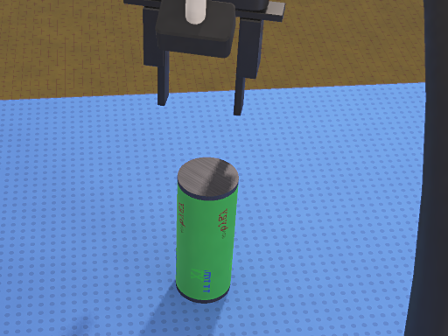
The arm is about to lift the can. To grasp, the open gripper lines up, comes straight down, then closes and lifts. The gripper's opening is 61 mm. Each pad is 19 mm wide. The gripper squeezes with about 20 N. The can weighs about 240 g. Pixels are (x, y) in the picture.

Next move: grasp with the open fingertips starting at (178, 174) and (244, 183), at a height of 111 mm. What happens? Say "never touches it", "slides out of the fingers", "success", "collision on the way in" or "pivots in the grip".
slides out of the fingers
